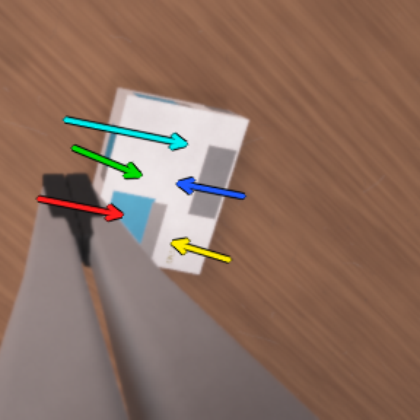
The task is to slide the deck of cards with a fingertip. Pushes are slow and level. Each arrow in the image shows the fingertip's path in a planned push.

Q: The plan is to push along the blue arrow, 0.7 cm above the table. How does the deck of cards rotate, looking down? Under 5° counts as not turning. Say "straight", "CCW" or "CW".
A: straight
